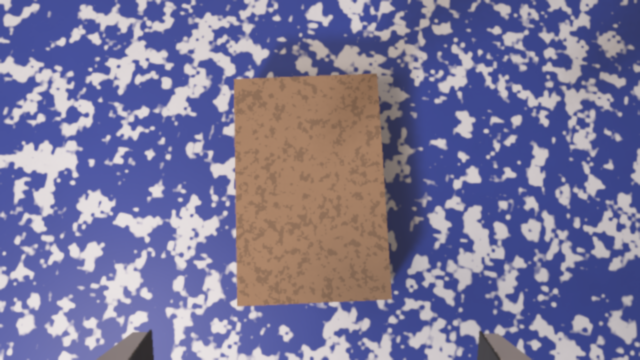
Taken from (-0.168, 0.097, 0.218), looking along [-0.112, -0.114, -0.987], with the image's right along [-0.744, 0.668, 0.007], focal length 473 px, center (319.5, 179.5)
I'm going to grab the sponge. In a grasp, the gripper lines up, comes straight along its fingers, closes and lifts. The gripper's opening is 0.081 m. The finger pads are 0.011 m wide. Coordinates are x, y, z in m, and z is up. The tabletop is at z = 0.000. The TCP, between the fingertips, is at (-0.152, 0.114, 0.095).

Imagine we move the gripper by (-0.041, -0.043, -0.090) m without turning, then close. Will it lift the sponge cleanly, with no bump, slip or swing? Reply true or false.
true

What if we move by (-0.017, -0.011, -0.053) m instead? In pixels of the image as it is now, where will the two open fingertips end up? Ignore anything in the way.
(220, 267) and (441, 268)

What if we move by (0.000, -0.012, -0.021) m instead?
(151, 303) and (424, 305)

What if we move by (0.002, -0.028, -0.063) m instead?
(158, 265) and (366, 266)
